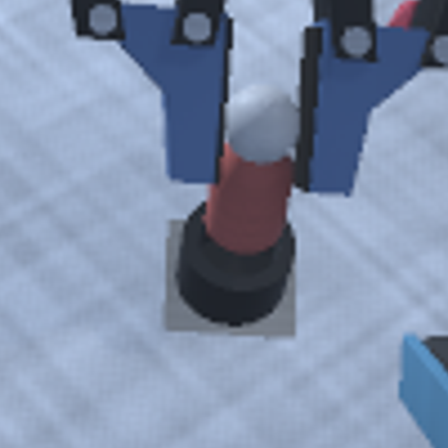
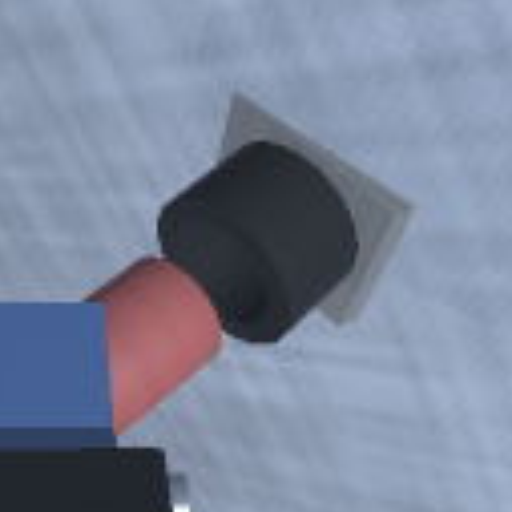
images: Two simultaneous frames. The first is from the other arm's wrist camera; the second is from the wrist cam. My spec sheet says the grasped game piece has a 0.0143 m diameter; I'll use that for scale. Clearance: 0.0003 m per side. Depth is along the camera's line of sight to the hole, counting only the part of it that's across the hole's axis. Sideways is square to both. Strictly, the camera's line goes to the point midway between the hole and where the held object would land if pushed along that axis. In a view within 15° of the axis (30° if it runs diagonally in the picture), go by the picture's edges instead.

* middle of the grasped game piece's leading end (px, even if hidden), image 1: x=244, y=221
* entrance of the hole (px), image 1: x=239, y=241
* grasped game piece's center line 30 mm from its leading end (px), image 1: x=262, y=120
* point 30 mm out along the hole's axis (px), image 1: x=261, y=144
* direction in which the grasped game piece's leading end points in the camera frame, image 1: [0.01, 0.57, 0.82]
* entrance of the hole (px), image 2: x=220, y=273
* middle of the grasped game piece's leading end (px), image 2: x=178, y=306
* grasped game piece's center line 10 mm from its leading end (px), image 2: x=115, y=355
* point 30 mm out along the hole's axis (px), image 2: x=25, y=428
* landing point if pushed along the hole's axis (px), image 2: x=219, y=272
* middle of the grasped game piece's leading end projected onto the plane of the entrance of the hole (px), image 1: x=239, y=242

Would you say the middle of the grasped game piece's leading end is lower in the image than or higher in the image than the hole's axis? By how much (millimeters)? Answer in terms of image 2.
0 mm

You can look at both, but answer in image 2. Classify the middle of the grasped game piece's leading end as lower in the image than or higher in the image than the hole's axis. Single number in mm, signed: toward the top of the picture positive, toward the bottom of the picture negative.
0
